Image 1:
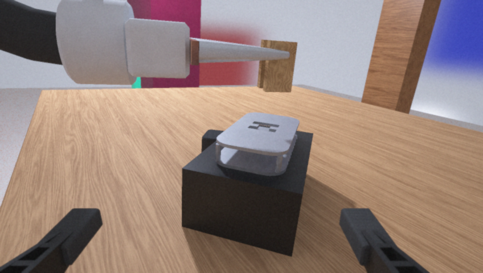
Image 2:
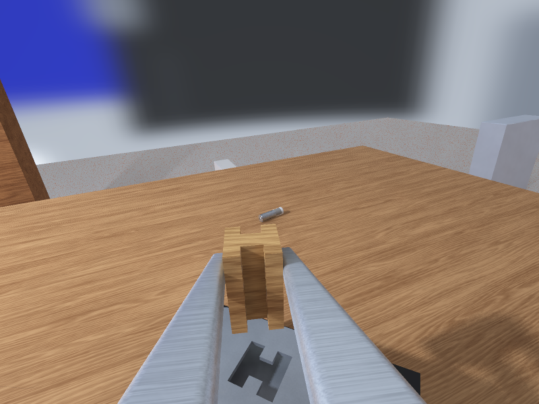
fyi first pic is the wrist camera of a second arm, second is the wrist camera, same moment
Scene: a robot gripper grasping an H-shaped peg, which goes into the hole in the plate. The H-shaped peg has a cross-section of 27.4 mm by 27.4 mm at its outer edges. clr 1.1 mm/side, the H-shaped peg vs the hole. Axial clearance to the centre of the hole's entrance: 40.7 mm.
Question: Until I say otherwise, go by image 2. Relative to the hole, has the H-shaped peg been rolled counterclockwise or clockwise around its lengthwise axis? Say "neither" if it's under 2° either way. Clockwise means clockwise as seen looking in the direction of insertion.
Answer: counterclockwise
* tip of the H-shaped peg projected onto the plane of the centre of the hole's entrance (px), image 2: [261, 359]
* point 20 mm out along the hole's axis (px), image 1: [266, 108]
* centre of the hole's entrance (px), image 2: [260, 368]
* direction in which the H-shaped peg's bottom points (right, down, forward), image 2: [0.04, 0.91, 0.42]
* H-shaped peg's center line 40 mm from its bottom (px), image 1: [277, 49]
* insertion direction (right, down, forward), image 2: [0.06, 0.91, 0.41]
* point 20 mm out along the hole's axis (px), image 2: [258, 345]
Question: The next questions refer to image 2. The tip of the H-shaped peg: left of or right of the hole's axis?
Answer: right
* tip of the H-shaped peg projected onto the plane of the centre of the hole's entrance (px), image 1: [269, 126]
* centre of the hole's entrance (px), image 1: [264, 126]
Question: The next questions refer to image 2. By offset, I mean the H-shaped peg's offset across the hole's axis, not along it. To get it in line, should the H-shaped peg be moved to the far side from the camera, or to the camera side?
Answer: To the camera side, 5.6 mm.
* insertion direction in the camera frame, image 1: [-0.08, 0.94, 0.32]
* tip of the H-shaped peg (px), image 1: [273, 89]
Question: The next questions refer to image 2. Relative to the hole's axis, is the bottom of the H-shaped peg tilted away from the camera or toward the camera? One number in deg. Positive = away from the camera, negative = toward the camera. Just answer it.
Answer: 1
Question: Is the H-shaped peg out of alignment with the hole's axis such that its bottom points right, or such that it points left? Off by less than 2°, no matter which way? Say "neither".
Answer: neither
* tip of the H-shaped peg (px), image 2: [256, 311]
